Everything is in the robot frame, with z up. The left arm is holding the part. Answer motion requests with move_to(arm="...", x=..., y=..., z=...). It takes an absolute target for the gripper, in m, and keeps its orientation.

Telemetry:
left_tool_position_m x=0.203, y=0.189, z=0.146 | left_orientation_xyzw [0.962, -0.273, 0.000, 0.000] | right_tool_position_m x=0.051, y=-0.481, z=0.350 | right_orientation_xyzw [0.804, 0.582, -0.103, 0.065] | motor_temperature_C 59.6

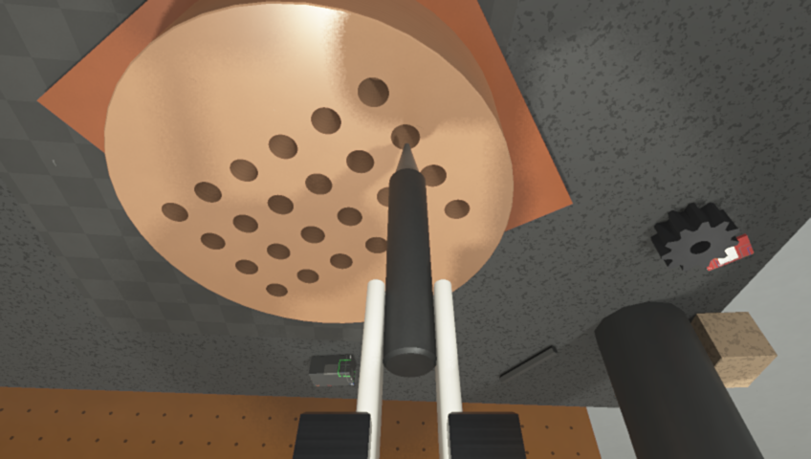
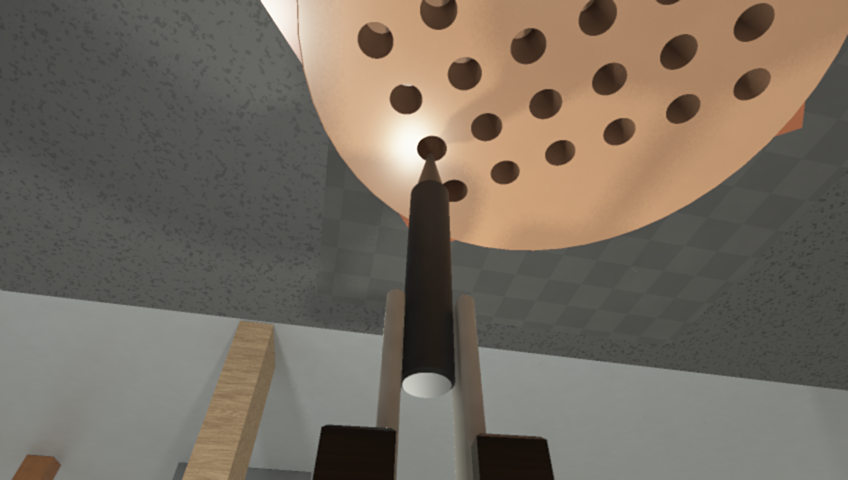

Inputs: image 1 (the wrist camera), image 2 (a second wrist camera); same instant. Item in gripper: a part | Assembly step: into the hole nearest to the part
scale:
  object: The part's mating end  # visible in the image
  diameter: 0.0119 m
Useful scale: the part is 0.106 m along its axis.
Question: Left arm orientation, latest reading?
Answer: [0.962, -0.273, 0.000, 0.000]
